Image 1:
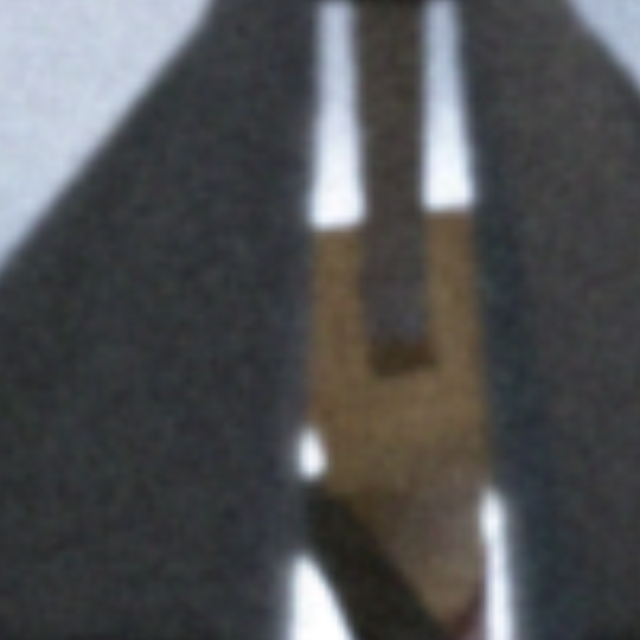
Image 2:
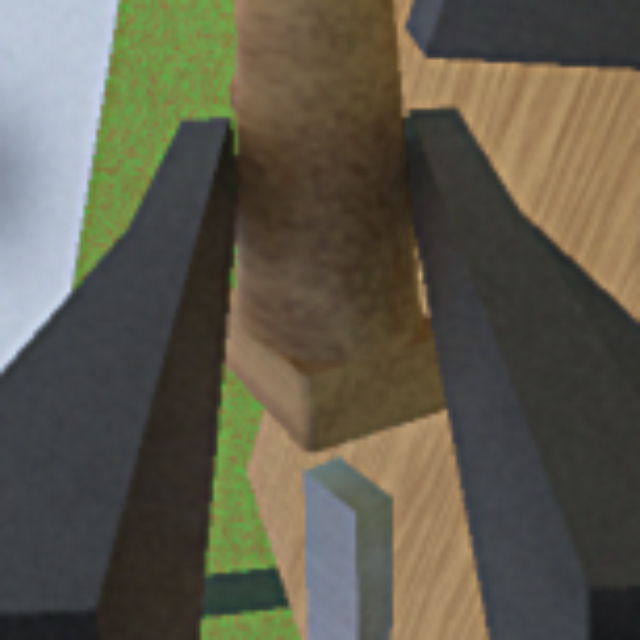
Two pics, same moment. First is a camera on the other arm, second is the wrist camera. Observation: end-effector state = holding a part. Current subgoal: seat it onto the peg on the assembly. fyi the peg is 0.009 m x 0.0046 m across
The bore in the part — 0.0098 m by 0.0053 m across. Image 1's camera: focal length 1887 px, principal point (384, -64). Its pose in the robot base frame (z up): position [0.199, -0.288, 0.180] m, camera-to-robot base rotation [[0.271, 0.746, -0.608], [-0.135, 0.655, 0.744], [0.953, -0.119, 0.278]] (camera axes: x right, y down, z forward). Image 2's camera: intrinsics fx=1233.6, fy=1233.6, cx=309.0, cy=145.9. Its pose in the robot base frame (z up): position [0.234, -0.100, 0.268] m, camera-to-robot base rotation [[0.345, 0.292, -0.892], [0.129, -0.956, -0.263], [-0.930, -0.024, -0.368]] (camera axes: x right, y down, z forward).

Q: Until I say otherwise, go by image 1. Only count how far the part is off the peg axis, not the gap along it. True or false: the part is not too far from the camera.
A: False
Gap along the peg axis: 10.1 mm

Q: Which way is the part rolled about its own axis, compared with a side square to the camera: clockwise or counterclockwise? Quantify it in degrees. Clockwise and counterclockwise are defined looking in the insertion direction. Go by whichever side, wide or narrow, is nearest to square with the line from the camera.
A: 5 degrees clockwise
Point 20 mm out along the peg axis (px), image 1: (397, 401)
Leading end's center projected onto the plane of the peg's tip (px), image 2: (332, 473)

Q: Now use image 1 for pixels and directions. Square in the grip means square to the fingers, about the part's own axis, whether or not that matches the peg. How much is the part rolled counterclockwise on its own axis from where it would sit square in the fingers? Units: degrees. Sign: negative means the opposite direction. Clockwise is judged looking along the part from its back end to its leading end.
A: 26

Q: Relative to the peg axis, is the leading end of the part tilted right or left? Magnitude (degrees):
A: 2 degrees left

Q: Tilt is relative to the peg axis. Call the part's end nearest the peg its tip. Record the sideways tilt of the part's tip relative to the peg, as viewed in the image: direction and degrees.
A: Left, 2°
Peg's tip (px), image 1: (394, 285)
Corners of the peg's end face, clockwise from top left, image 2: (303, 471), (339, 456), (392, 496), (356, 513)

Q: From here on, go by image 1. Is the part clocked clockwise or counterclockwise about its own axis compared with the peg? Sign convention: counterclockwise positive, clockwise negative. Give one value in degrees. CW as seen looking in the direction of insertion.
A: -8

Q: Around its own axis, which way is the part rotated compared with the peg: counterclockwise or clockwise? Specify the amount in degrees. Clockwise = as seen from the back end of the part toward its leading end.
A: 8 degrees clockwise
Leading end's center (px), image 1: (396, 319)
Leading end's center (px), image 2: (331, 386)
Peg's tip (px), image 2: (347, 483)
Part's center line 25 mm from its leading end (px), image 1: (408, 448)
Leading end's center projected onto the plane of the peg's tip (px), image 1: (394, 257)

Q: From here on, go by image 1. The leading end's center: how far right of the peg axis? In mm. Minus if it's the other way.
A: 0.1
